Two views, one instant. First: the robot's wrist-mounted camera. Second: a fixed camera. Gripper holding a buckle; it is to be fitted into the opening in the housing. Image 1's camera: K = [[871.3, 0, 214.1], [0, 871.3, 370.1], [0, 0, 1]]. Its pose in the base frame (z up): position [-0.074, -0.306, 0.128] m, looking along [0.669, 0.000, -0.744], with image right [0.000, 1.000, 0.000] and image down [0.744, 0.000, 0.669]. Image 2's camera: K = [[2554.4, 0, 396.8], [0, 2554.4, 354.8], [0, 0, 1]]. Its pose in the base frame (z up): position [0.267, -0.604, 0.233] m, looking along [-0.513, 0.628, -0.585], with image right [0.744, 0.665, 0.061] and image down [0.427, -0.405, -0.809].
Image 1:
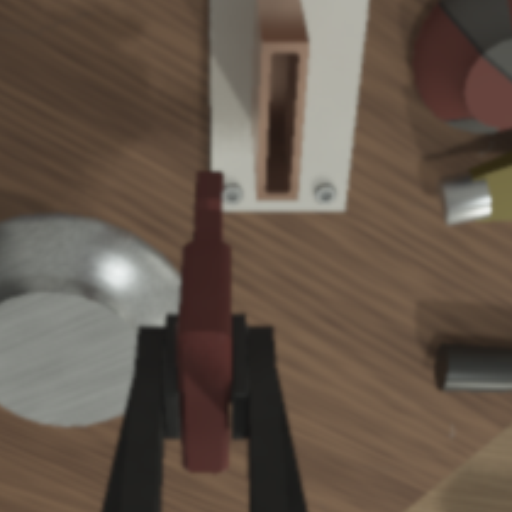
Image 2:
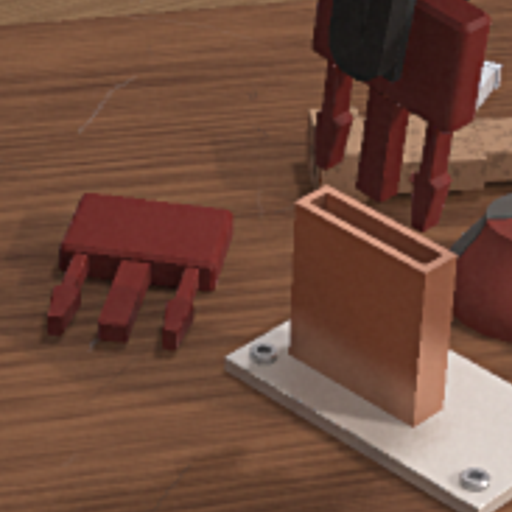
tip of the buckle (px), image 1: (210, 229)
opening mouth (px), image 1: (281, 127)
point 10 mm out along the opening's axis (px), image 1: (284, 151)
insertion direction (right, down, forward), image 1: [0.00, -0.67, 0.74]
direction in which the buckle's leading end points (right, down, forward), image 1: [0.02, -0.74, 0.68]
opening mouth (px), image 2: (375, 228)
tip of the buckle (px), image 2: (376, 192)
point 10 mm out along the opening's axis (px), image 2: (378, 183)
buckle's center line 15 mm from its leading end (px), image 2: (385, 124)
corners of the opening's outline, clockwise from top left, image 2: (308, 202), (327, 191), (443, 254), (424, 265)
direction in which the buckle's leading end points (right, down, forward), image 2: [-0.12, 0.76, 0.64]
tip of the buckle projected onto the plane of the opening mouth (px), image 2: (370, 281)
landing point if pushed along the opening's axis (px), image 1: (210, 178)

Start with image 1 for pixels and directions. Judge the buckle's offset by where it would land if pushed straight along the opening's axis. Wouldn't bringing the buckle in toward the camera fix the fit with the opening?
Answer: Yes

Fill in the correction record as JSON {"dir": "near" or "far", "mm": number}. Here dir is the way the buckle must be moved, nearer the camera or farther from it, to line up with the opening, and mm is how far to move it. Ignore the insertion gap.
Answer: {"dir": "near", "mm": 10.4}

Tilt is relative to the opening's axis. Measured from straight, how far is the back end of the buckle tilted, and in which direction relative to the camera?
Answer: 5°, away from the camera

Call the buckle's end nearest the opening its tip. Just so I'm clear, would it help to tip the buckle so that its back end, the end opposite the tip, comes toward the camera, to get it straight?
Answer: Yes

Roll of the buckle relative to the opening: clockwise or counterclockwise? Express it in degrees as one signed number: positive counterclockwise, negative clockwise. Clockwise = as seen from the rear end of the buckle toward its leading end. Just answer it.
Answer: 0

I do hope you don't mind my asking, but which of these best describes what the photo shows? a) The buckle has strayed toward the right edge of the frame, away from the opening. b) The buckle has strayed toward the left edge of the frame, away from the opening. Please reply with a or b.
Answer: b

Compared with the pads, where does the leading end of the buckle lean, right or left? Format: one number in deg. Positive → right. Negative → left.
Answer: 1

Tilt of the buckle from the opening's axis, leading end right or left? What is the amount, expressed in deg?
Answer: 1 degree right

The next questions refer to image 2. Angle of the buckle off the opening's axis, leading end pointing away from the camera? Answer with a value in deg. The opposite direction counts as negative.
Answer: 4

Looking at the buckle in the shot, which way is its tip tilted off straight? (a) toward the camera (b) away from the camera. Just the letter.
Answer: b
